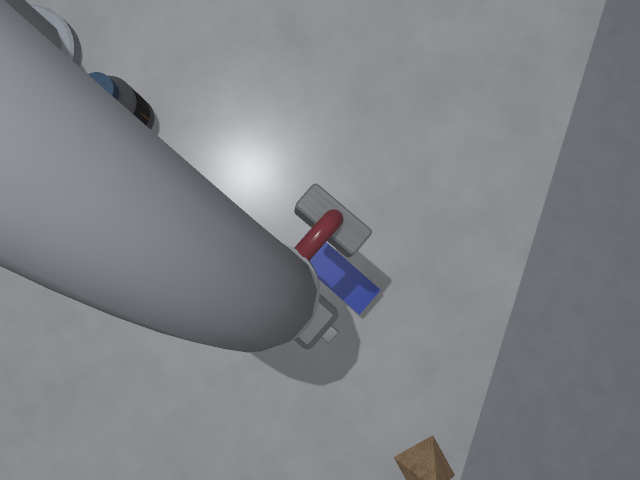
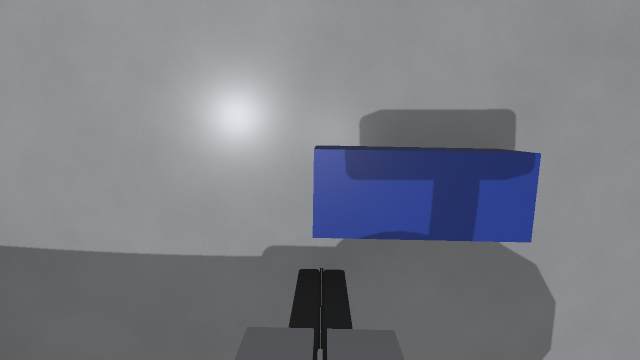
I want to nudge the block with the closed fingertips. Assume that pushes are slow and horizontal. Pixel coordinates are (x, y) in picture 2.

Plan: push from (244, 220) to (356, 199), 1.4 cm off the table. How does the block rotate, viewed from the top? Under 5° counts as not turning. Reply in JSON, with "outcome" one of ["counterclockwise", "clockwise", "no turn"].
{"outcome": "no turn"}
